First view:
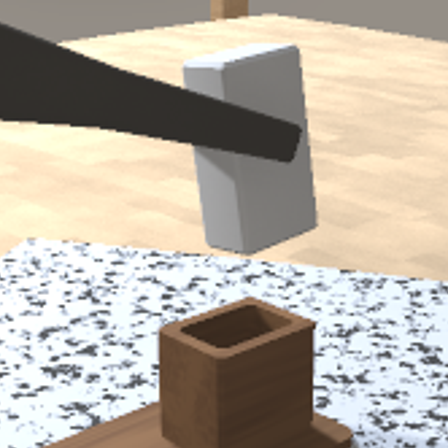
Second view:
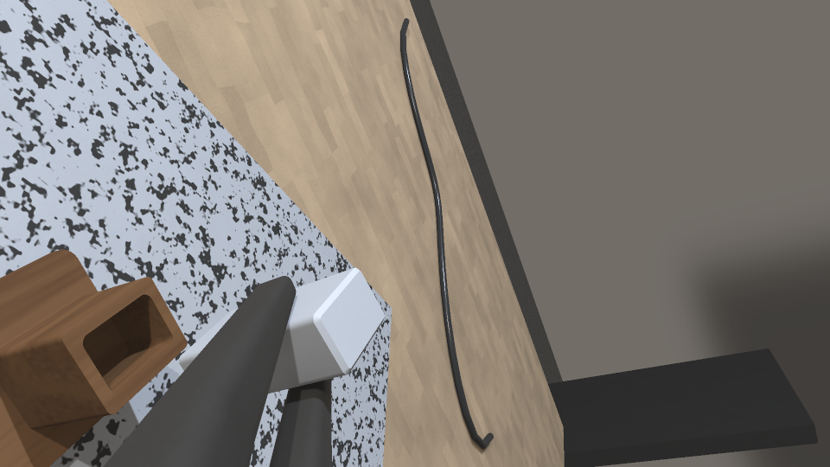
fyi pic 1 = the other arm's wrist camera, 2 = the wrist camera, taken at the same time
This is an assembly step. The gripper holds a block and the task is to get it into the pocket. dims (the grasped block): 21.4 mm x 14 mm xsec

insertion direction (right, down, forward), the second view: [-0.90, 0.26, 0.34]
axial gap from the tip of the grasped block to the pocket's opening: 23.4 mm
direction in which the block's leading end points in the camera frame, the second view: [-0.84, 0.31, 0.44]

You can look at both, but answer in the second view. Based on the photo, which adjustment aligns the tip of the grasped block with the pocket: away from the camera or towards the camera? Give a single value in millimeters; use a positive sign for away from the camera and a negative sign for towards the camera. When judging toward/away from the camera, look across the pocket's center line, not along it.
-2.8

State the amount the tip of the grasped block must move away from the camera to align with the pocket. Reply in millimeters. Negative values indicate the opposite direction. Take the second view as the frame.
-2.8
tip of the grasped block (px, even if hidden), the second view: [220, 356]
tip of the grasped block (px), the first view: [262, 238]
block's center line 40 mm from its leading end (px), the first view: [240, 52]
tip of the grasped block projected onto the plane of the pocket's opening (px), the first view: [261, 338]

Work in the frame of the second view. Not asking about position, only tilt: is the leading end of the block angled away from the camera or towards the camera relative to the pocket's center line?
away

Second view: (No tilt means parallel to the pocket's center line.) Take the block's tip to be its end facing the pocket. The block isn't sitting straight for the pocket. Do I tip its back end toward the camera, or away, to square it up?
Away
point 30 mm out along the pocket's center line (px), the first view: [237, 198]
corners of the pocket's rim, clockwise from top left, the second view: [79, 340], [147, 291], [175, 341], [114, 396]

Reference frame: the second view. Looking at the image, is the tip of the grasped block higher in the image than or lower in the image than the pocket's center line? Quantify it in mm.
lower, 8.7 mm

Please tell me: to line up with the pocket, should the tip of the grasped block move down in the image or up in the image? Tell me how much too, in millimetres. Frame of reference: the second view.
up, 8.7 mm

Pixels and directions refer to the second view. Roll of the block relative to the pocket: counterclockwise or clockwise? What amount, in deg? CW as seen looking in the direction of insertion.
0°
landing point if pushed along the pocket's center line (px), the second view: [147, 373]
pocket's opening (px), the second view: [131, 340]
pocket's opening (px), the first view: [236, 325]

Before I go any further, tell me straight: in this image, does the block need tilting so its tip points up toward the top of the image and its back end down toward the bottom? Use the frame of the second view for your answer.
Yes

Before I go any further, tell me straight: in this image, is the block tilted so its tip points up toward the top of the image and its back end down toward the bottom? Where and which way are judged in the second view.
No
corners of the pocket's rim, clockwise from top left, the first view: [175, 329], [250, 303], [297, 322], [222, 350]
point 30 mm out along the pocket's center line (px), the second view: [227, 316]

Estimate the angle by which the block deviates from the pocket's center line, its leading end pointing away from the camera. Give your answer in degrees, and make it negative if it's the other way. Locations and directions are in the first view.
-1

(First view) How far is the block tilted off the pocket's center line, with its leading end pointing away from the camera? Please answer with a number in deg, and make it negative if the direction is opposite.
-1
